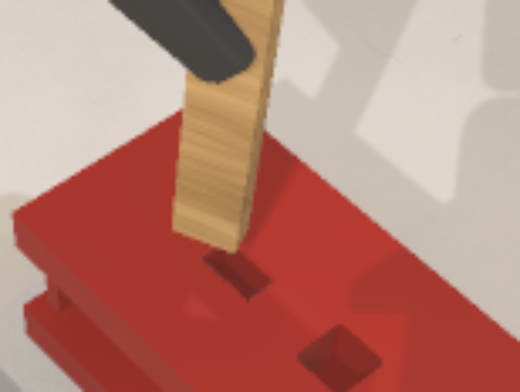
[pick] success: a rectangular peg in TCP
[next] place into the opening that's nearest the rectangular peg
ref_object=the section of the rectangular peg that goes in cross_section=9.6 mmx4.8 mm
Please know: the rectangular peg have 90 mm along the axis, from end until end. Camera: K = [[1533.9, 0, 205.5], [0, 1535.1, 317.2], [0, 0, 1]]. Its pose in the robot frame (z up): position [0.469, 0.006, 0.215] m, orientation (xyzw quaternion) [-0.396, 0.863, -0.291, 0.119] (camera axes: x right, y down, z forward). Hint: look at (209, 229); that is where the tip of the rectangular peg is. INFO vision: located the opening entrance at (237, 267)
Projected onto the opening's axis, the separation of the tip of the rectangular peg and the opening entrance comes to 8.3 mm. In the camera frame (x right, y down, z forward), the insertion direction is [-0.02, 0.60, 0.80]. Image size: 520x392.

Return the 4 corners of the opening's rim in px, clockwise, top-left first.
(201, 255), (227, 238), (273, 279), (247, 297)

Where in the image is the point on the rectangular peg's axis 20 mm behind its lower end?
(222, 134)

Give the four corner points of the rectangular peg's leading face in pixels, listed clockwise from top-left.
(185, 205), (247, 229), (234, 254), (171, 229)

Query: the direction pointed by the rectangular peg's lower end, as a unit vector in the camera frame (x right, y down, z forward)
[-0.08, 0.56, 0.82]

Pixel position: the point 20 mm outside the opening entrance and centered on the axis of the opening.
(243, 174)

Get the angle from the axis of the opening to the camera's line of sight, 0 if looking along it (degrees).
39

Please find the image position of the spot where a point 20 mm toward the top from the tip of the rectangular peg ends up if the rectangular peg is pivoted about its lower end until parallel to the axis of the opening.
(213, 130)

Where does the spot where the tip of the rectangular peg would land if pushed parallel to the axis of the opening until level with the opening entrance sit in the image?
(208, 266)

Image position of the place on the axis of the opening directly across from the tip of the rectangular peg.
(239, 230)

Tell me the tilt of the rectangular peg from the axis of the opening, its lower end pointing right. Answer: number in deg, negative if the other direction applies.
-3

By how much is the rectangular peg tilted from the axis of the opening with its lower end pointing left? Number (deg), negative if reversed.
3

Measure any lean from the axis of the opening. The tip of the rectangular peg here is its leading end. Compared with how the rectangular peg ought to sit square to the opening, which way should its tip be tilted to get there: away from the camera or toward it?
Toward it

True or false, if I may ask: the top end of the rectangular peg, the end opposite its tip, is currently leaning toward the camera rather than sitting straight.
True

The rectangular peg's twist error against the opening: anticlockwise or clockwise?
The twist error is anticlockwise.

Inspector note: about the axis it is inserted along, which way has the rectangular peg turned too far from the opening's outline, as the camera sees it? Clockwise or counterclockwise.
counterclockwise

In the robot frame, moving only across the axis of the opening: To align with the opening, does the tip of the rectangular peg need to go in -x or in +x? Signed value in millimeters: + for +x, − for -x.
-2.8

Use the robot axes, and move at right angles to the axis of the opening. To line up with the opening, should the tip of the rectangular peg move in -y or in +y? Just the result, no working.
-y

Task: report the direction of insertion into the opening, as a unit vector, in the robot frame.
[0.00, 0.00, -1.00]

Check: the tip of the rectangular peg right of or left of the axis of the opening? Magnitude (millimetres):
4.2 mm left

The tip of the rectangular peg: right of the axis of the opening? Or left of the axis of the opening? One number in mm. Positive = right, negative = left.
-4.2

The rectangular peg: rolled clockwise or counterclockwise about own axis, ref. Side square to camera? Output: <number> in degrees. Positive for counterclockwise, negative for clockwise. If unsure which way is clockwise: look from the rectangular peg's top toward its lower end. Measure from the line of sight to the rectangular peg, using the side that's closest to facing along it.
-17

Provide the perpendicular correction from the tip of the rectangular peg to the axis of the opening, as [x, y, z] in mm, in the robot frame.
[-2.8, -3.1, 0.0]
